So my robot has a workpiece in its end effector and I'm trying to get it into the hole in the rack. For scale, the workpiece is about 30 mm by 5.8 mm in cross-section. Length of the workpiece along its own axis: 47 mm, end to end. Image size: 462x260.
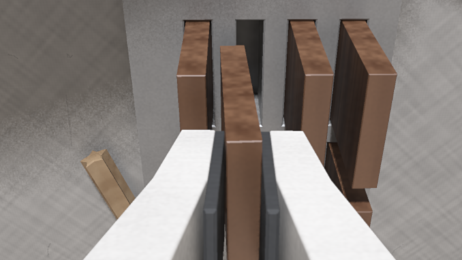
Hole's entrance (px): (249, 76)
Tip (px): (232, 101)
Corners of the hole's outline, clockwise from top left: (236, 20), (263, 20), (260, 125), (236, 125)
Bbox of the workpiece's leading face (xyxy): [219, 45, 244, 152]
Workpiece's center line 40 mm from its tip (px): (241, 194)
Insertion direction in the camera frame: [-0.03, -0.51, 0.86]
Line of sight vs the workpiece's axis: 26 degrees
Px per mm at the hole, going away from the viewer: 3.4
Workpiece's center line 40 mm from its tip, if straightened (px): (234, 210)
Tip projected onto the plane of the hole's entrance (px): (232, 87)
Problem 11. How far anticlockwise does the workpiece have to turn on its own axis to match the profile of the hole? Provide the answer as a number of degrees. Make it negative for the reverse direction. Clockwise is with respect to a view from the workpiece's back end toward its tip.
0
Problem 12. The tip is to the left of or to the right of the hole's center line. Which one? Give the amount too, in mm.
Left, 4.7 mm
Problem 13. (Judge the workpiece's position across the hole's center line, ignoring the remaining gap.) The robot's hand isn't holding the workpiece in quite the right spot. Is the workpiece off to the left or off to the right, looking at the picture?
It's off to the left.
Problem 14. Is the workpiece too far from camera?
Yes
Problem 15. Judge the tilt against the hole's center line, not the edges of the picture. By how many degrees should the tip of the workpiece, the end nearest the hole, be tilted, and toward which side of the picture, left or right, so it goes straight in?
2° to the right
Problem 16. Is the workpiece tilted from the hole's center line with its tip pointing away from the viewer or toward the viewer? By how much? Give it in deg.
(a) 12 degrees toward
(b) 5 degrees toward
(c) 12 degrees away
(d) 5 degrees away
d
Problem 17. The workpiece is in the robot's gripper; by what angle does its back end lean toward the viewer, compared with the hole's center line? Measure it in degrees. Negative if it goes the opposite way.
5
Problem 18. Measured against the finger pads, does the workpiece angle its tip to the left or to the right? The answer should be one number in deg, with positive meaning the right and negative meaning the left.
-4
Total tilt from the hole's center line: 6 degrees
